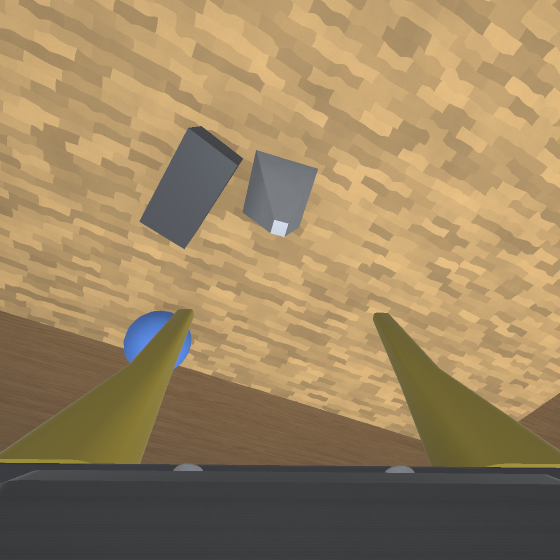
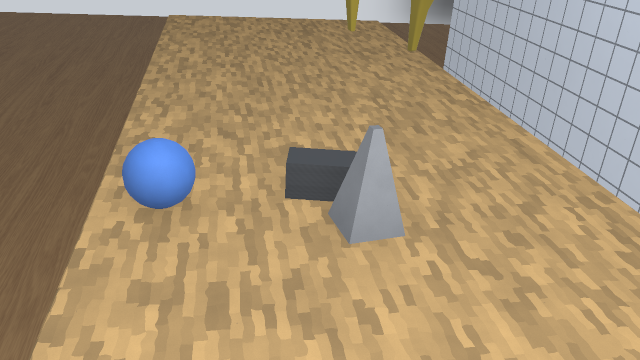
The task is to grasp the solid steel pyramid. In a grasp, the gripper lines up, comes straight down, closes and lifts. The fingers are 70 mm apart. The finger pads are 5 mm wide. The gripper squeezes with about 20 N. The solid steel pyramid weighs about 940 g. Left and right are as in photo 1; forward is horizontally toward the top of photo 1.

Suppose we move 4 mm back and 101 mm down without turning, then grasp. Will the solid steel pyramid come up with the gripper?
No

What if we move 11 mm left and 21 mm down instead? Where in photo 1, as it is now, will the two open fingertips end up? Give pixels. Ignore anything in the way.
(180, 285) and (335, 288)

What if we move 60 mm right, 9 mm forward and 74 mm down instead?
(323, 226) and (439, 229)

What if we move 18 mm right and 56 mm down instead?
(252, 252) and (377, 255)

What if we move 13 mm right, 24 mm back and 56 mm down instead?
(246, 289) and (362, 291)
